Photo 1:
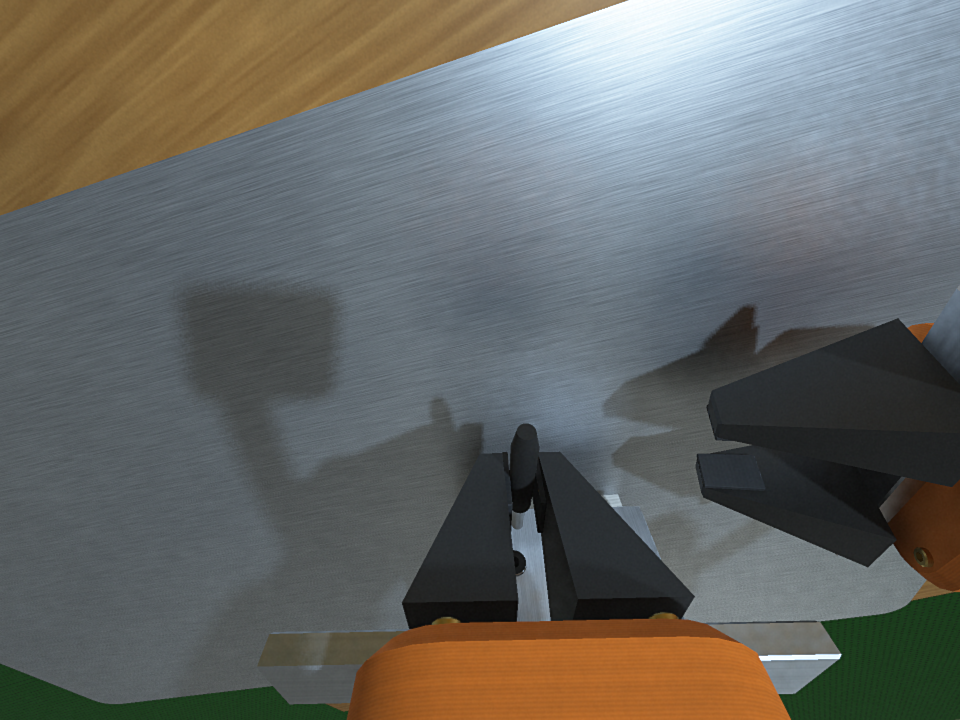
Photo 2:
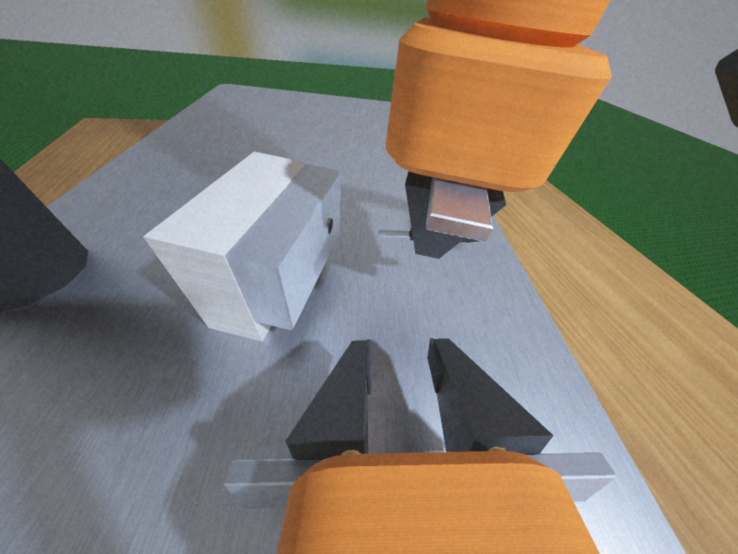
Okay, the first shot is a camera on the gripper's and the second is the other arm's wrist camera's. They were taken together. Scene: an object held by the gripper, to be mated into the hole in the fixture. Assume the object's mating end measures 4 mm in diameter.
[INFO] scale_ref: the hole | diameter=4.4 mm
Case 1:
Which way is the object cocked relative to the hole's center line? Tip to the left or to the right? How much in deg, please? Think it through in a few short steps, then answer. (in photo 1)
Tip at (517, 524)
50 mm back along its center line: (525, 446)
If it were straight, that would be at (523, 414)
The difference has a component of 3.2 px to the right
At about 3.91 px/mm, that's 3.2 / 3.91 = 0.8 mm
Its tail end leans asin(0.8 / 50) = 1° that way, so its tip points to the left
So: 1 deg left
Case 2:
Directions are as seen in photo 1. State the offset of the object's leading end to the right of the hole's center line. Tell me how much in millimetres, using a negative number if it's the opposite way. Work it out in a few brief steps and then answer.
Tip at (517, 524), hole at (514, 561)
Gap along the axis ≈ 29.5 mm
Pushed straight in, it lands at (514, 569)
Its miss has a component of 0.9 px to the right
Scale that way ≈ 2.61 px/mm
Offset = 0.9 / 2.61 = 0.3 mm
So: 0.3
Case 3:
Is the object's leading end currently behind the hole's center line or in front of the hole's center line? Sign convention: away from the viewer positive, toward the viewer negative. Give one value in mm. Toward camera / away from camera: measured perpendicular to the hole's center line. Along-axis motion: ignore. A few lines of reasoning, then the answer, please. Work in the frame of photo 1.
Photo 1: tip at (517, 524), hole at (514, 561)
Photo 2: tip at (379, 233), hole at (330, 226)
Let g be the gap along the axis, d the offset away from photo 1's camera, and s the offset to the right in photo 1
s ≈ 0.3 mm
In photo 1 it looks 11.5 mm out along the axis: 0.48 g + 0.88 d = 11.5
In photo 2 it looks 28.0 mm out along the axis: 0.96 g + 0.14 d - 0.22 s = 28.0
Solving: g = 29.7 mm, d = -3.1 mm
So: -3.1
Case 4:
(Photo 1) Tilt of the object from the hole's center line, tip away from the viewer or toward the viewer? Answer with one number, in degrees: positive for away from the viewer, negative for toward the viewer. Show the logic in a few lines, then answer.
Tip at (517, 524)
50 mm back along its center line: (525, 446)
If it were straight, that would be at (523, 414)
The difference has a component of 28.9 px toward the viewer
At about 2.75 px/mm, that's 28.9 / 2.75 = 10.5 mm
Its tail end leans asin(10.5 / 50) = 12° that way, so its tip points away from the viewer
So: 12
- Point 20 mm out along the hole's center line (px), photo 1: (515, 532)
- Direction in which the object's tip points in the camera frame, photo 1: [0.03, 0.69, 0.72]
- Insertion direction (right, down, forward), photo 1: [0.02, 0.83, 0.56]
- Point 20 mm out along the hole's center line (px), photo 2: (363, 233)
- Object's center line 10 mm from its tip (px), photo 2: (396, 233)
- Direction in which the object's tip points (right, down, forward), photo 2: [-0.97, -0.07, 0.21]
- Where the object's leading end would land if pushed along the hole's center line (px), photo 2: (330, 222)
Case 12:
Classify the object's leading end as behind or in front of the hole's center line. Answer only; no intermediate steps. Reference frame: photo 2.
In front
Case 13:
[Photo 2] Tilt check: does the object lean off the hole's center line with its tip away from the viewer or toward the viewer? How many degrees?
7 deg away
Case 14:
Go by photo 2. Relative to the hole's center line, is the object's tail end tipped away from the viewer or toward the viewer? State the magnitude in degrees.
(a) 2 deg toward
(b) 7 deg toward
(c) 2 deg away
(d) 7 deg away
b
